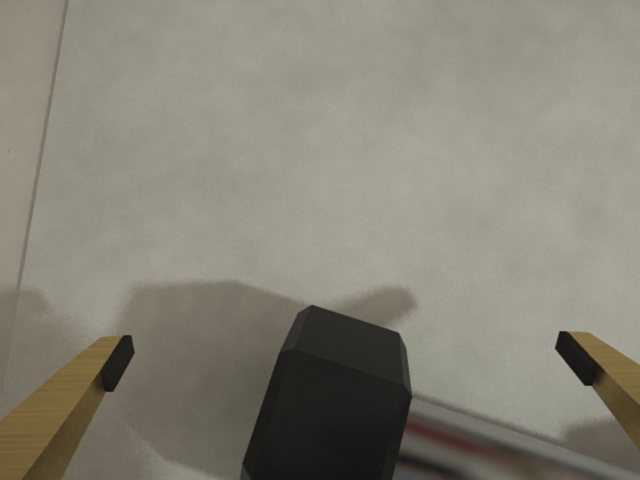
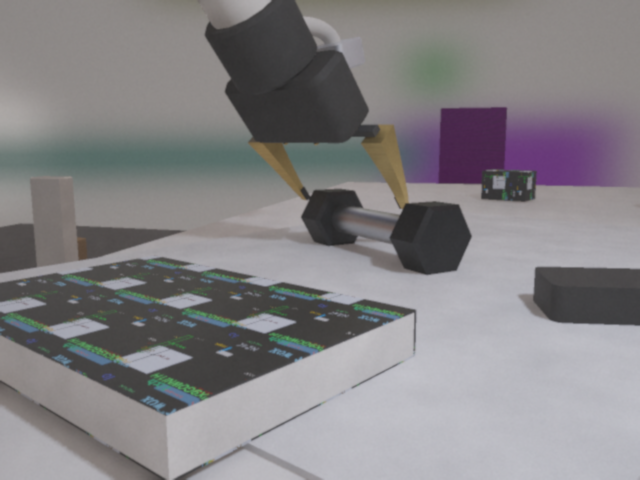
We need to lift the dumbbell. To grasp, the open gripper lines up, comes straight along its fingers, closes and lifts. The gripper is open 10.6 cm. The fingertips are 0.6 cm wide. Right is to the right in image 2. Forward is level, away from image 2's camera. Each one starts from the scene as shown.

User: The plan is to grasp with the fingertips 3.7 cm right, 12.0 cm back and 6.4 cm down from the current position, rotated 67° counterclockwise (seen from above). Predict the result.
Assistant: A finger hits the table on the way in.

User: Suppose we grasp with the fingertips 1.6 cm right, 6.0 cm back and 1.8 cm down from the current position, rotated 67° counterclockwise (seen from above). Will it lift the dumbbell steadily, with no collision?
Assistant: Yes

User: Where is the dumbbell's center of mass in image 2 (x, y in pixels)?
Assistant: (377, 225)
